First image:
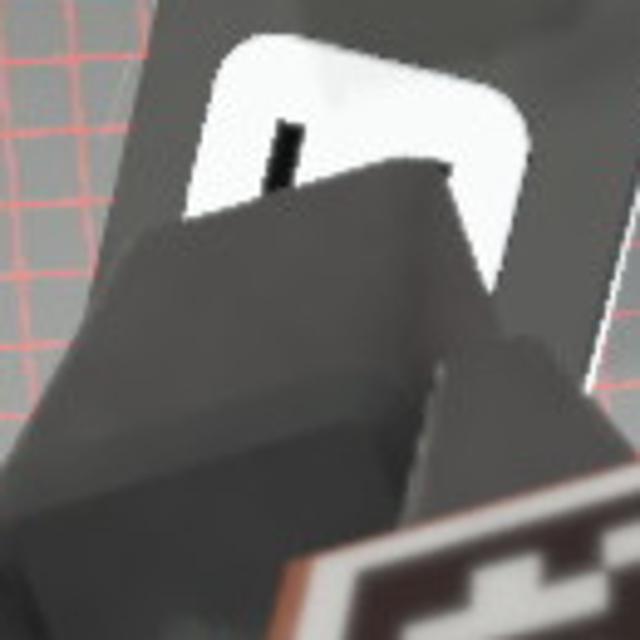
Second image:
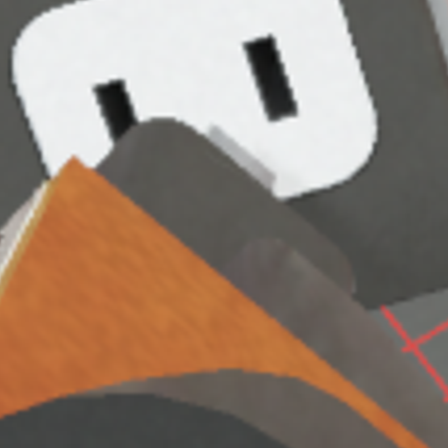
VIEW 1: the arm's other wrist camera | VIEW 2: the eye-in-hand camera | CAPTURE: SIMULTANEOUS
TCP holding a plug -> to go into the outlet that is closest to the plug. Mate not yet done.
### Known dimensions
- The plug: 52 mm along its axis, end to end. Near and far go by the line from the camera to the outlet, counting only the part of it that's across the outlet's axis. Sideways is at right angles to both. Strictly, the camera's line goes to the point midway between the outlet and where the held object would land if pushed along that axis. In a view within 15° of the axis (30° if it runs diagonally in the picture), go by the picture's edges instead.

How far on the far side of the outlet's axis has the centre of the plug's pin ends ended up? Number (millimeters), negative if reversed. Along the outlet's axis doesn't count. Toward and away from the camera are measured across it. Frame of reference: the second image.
2.1
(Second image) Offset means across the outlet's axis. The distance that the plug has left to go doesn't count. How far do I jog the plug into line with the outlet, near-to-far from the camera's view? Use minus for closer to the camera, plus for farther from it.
-2.1 mm
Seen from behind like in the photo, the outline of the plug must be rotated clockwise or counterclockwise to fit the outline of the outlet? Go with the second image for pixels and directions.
clockwise
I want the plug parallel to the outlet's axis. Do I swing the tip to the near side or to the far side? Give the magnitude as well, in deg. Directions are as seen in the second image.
Near side, 4.5°
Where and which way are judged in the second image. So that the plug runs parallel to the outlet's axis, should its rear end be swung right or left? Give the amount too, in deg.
Right, 5.0°
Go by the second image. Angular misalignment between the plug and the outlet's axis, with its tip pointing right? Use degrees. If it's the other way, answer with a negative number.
5.0
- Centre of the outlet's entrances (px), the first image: [355, 182]
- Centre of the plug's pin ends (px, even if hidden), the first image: [345, 217]
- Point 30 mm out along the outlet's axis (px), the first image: [297, 288]
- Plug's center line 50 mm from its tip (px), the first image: [237, 568]
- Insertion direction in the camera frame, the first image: [0.02, -0.11, 0.99]
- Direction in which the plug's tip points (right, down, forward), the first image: [0.00, -0.23, 0.97]
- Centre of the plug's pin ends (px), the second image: [182, 213]
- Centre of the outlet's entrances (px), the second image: [196, 100]
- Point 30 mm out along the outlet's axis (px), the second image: [181, 273]
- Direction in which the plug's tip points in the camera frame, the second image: [0.00, -0.23, 0.97]
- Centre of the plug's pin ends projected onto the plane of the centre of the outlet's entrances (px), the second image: [190, 123]
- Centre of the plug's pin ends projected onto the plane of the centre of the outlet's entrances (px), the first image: [372, 165]
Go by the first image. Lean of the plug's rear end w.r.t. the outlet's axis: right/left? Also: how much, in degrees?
Right, 4.4°
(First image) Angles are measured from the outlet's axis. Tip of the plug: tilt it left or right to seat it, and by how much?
Right by 4.4°
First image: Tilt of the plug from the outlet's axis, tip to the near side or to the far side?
Near side
